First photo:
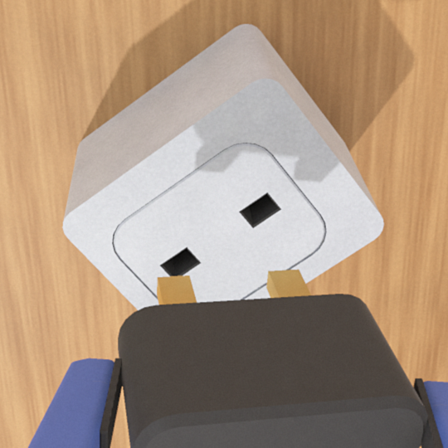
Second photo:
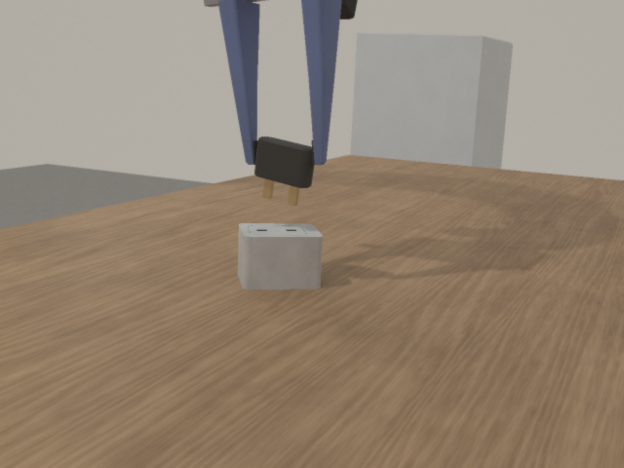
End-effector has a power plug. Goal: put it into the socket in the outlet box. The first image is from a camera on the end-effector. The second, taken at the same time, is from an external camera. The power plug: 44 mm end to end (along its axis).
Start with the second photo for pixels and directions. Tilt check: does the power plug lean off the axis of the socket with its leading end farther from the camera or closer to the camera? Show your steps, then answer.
If it were straight, the power plug would be seen about 80° from end-on
It's seen about 76° from end-on
Its back end leans 80 - 76 = 4° closer to the camera, so its leading end points farther from the camera
Answer: Farther
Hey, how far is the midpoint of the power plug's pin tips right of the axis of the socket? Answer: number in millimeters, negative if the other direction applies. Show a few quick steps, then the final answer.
Leading end at [279, 201], socket at [276, 230]
Gap along the axis ≈ 21.3 mm
Pushed straight in, it lands at [278, 229]
Its miss has a component of 2.0 px right
Scale that way ≈ 1.35 px/mm
Offset = 2.0 / 1.35 = 1.5 mm
Answer: 1.5
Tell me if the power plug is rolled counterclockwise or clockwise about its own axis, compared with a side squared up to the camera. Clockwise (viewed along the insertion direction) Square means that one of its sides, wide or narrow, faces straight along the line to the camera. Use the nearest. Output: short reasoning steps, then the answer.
Across its leading end, its midline runs from [263, 197] to [295, 206]
Square to the camera, that would run from [260, 199] to [298, 204]
So it's rolled about 30° clockwise
Answer: Clockwise
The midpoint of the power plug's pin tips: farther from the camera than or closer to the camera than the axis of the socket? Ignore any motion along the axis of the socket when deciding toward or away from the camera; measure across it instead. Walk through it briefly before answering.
The second photo: leading end at [279, 201], socket at [276, 230]
The first photo: leading end at [228, 280], socket at [219, 237]
Let g be the gap along the axis, d the offset away from the second photo's camera, and s the offset to the right in the second photo
s ≈ 1.5 mm
In the second photo it looks 21.4 mm out along the axis: 0.98 g + 0.21 d = 21.4
In the first photo it looks 8.5 mm out along the axis: 0.52 g - 0.8 d - 0.31 s = 8.5
Solving: g = 21.3 mm, d = 2.6 mm
Answer: Farther
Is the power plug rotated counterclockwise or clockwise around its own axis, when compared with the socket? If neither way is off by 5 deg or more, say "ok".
Clockwise
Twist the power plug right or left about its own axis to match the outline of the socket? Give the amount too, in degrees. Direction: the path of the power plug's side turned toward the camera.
40 deg right
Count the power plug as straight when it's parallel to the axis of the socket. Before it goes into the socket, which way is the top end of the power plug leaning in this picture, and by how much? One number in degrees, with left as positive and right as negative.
-5°
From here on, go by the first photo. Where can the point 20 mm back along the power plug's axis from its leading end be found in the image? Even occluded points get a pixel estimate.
[250, 345]
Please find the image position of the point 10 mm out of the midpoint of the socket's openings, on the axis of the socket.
[223, 262]
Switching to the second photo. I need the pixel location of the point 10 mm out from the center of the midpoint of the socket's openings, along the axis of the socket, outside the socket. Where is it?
[277, 217]
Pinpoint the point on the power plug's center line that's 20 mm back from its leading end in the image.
[283, 175]
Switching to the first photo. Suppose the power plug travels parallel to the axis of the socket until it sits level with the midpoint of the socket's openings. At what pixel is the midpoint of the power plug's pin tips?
[220, 225]
